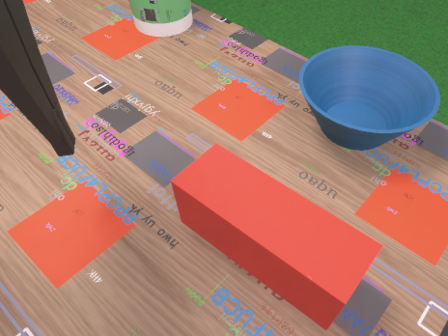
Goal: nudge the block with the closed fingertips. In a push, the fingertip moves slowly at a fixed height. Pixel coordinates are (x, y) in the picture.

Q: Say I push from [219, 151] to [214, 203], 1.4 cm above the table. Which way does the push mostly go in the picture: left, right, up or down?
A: down

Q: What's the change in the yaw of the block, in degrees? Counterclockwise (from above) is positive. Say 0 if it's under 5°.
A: 19
